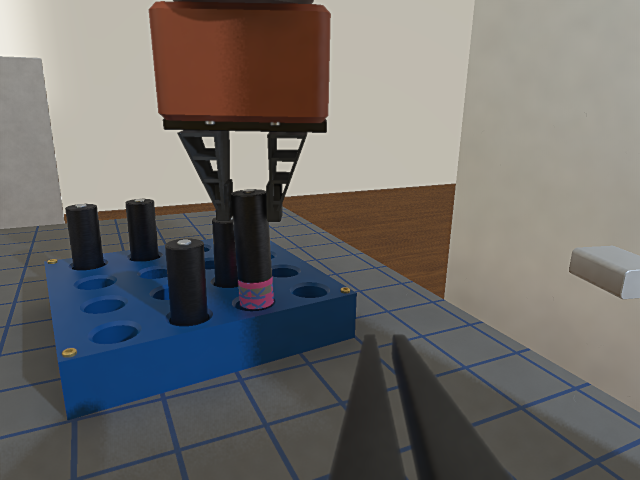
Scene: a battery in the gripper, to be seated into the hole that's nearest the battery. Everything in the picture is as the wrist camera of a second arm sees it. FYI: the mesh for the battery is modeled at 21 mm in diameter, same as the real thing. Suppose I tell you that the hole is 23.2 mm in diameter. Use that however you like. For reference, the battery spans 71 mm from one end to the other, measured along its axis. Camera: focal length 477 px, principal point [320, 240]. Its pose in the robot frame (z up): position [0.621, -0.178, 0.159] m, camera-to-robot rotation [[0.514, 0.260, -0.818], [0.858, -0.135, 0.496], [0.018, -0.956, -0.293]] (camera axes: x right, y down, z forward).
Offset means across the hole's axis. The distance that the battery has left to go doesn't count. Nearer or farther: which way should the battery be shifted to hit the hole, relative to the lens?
Farther

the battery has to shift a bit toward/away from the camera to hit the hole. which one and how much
away, 2 mm

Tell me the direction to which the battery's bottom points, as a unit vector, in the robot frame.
[0.02, 0.04, -1.00]

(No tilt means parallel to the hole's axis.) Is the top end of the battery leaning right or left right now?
Left

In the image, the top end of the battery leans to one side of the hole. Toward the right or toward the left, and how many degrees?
Toward the left, 3°
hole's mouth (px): [253, 301]
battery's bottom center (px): [257, 302]
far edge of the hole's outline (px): [253, 294]
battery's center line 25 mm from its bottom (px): [254, 264]
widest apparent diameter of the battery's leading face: 34 px
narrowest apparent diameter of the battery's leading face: 14 px
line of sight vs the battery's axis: 66°
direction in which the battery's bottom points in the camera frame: [0.03, 0.96, 0.29]
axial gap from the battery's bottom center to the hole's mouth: 1 mm
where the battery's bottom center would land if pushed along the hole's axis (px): [257, 303]
